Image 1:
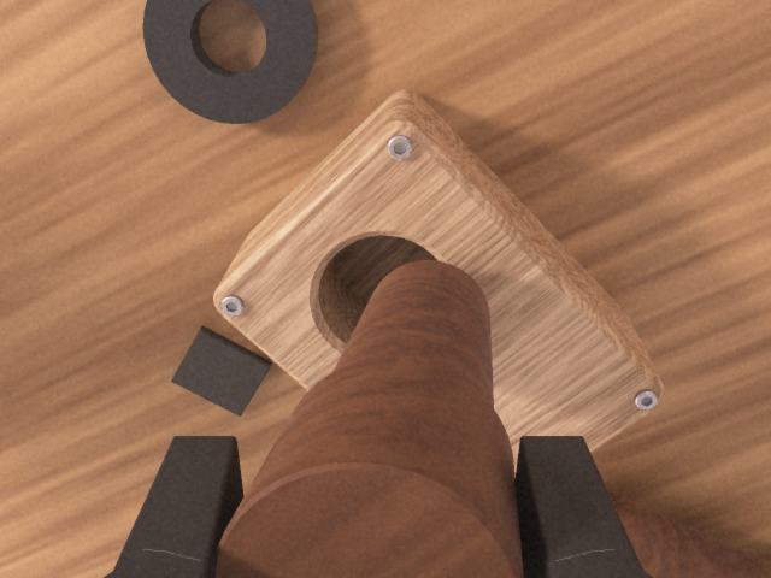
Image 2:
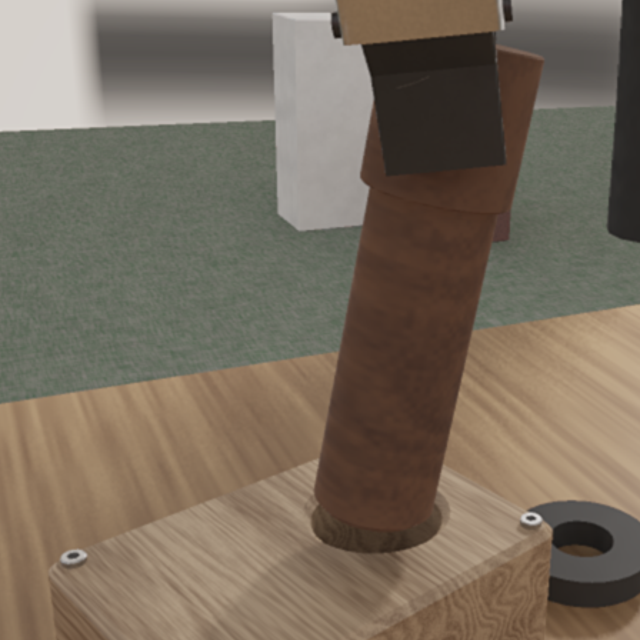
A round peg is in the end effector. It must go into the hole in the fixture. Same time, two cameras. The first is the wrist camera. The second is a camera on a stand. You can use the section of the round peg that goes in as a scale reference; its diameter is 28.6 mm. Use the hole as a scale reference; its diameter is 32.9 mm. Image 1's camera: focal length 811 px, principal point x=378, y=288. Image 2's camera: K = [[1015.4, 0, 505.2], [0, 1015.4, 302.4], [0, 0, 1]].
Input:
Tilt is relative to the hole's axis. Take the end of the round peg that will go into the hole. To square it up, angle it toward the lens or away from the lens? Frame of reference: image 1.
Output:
Toward the lens
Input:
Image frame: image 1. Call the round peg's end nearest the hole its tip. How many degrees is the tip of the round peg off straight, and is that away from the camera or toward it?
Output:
10°, away from the camera
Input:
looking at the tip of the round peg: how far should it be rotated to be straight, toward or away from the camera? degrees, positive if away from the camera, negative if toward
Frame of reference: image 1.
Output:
-10°
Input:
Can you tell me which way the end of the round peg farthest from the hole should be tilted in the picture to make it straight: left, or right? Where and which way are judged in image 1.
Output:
Right
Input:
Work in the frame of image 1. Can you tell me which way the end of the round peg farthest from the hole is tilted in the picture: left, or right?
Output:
Left
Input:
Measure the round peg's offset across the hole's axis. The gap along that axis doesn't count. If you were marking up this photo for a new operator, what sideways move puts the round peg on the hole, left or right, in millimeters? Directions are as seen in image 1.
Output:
Left, 10.9 mm
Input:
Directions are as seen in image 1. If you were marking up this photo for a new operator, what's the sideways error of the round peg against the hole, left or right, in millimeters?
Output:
Right, 10.9 mm
